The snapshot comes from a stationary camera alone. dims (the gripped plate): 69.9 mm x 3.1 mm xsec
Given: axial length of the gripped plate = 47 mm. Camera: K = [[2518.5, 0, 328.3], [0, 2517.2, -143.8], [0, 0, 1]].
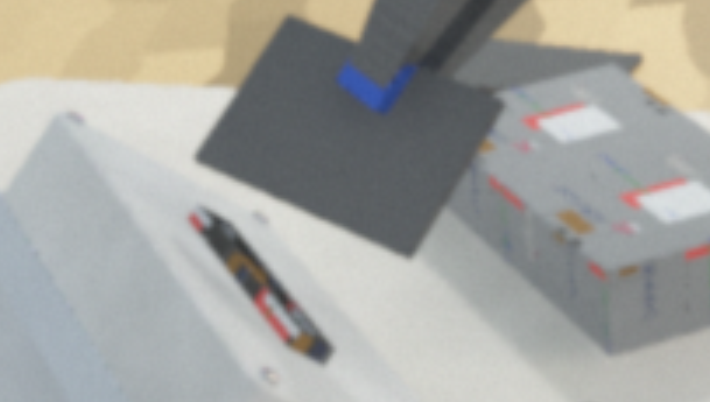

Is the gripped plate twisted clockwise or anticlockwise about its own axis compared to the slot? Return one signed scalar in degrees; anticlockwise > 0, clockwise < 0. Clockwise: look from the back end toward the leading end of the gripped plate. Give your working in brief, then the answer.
Across its leading end, its midline runs from (194, 160) to (408, 258)
Matched to the slot, that would run from (227, 193) to (375, 224)
So it's rolled about 26° anticlockwise
=> 26

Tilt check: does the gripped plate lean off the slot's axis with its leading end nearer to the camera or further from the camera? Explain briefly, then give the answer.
If it were straight, the gripped plate would be seen about 81° from end-on
It's seen about 103° from end-on
Its back end leans 103 - 81 = 22° further from the camera, so its leading end points nearer to the camera
=> nearer
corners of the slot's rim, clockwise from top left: (210, 213), (224, 220), (320, 338), (305, 330)
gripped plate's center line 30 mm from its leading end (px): (360, 110)
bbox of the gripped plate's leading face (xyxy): [191, 157, 411, 261]
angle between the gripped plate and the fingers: 22 deg
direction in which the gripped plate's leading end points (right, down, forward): [-0.52, 0.78, -0.34]
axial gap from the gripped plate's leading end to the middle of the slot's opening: 18.9 mm
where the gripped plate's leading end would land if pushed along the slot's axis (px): (257, 270)
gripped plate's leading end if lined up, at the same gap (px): (303, 210)
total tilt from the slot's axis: 22 deg
